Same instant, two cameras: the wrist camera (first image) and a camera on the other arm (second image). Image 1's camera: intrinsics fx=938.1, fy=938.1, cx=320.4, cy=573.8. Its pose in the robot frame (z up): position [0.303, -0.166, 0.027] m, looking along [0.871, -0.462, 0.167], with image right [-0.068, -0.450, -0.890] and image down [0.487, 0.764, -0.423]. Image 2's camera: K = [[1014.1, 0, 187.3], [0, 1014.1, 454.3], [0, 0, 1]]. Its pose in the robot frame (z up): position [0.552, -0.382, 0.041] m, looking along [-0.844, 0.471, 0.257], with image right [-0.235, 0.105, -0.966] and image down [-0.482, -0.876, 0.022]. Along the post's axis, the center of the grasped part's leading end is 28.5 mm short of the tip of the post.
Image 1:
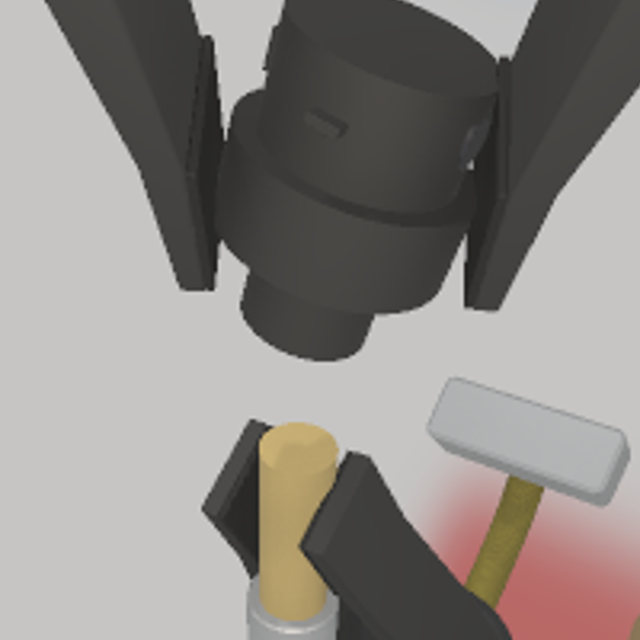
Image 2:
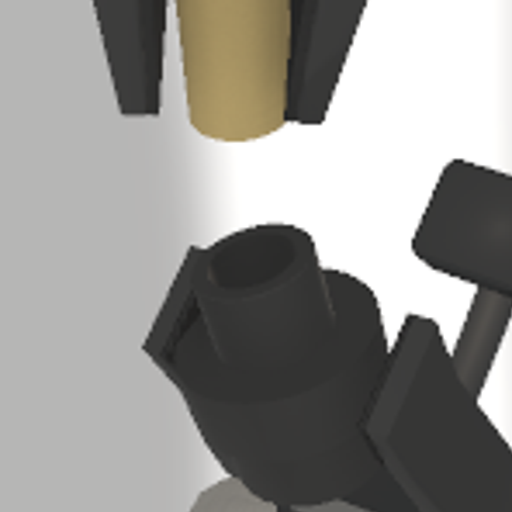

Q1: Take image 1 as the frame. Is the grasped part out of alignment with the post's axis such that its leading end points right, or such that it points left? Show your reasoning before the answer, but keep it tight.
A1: Leading end at (303, 320)
30 mm back along its center line: (359, 151)
If it were straight, that would be at (309, 142)
The difference has a component of 49.7 px right
At about 6.89 px/mm, that's 49.7 / 6.89 = 7.2 mm
Its rear end leans asin(7.2 / 30) = 14° that way, so its leading end points left
Answer: Left
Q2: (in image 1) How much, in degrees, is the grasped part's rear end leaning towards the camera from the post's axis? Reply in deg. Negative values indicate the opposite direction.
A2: 0
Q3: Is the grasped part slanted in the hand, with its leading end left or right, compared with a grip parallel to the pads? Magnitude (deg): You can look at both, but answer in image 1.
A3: Left, 14 degrees
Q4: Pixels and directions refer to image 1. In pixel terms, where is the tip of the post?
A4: (298, 448)
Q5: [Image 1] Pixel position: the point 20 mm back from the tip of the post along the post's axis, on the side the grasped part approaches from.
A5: (301, 362)
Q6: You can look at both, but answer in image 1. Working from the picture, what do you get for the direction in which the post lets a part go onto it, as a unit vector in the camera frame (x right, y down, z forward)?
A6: [-0.05, 0.66, 0.75]
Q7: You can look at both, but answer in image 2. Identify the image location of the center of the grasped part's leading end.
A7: (251, 260)
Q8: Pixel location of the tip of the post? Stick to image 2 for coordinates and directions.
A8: (240, 111)
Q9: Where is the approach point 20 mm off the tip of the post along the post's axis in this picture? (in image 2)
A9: (248, 220)
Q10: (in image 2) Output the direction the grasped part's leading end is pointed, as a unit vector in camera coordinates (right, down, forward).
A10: [-0.30, -0.69, -0.65]
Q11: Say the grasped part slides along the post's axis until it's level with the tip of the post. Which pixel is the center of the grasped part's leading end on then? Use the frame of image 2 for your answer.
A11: (240, 111)
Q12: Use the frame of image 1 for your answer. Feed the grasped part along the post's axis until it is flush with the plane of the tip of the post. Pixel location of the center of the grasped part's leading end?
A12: (298, 448)
